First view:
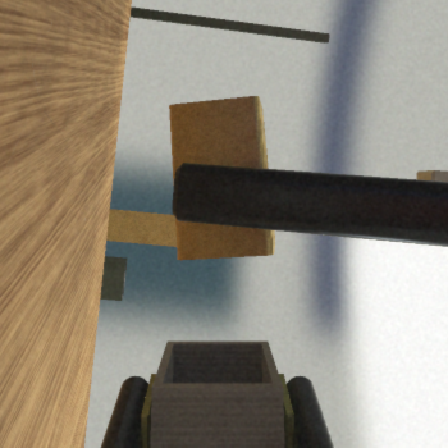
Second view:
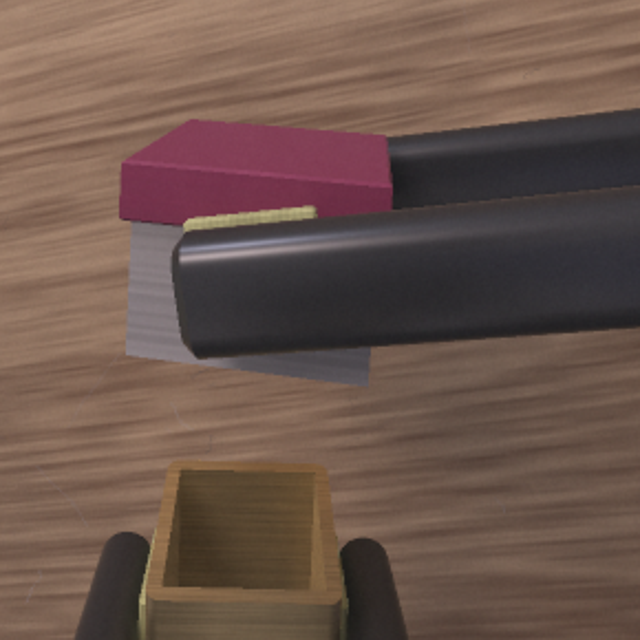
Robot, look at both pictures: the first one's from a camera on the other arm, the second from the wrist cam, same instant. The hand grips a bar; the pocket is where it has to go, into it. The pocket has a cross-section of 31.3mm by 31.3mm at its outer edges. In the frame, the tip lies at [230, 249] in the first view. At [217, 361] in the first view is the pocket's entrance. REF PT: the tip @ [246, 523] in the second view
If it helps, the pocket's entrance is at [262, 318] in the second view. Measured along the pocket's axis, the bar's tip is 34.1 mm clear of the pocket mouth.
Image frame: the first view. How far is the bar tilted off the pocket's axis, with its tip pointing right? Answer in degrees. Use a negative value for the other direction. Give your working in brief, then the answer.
Tip at [230, 249]
30 mm back along its center line: [223, 160]
If it were straight, that would be at [229, 160]
The difference has a component of 6.4 px left
At about 2.85 px/mm, that's 6.4 / 2.85 = 2.2 mm
Its tail end leans asin(2.2 / 30) = 4° that way, so its tip points right
=> 4
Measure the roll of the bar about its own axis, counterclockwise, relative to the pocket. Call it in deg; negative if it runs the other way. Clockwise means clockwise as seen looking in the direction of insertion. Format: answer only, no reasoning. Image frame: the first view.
-9
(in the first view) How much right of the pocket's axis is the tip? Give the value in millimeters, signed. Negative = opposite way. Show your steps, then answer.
Tip at [230, 249], pocket at [217, 361]
Gap along the axis ≈ 34.1 mm
Pushed straight in, it lands at [230, 361]
Its miss has a component of 13.2 px right
Scale that way ≈ 3.12 px/mm
Offset = 13.2 / 3.12 = 4.2 mm
=> 4.2
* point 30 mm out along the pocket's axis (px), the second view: [252, 484]
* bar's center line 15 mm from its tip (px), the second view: [243, 602]
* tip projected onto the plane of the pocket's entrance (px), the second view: [257, 328]
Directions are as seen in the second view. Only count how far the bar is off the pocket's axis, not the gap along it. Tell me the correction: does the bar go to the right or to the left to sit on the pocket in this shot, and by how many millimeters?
To the right, 0.7 millimeters
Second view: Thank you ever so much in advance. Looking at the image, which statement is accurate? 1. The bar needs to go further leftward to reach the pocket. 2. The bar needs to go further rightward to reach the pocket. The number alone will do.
2
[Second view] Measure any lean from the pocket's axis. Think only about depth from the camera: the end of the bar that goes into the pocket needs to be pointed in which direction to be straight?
Away from the camera
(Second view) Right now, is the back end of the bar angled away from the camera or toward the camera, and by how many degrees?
Away from the camera, 4 degrees
